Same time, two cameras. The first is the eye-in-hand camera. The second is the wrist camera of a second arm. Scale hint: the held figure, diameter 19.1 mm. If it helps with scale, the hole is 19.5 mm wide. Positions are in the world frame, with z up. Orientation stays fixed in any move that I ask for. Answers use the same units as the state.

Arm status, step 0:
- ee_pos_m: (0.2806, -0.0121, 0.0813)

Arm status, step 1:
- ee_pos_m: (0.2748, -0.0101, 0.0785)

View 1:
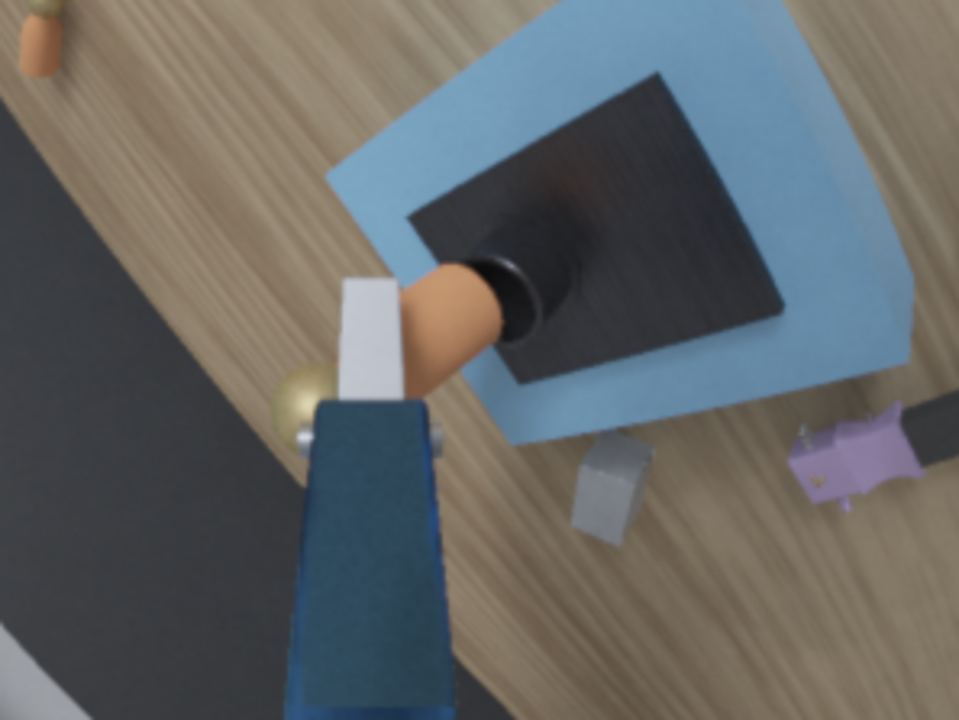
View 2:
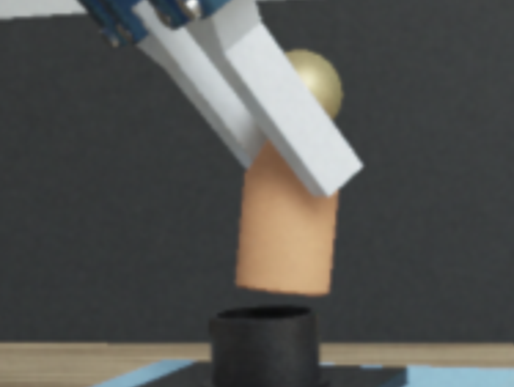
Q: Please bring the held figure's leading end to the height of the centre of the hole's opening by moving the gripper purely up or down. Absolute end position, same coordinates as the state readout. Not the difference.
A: (0.2748, -0.0101, 0.0740)
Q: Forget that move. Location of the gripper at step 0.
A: (0.2806, -0.0121, 0.0813)
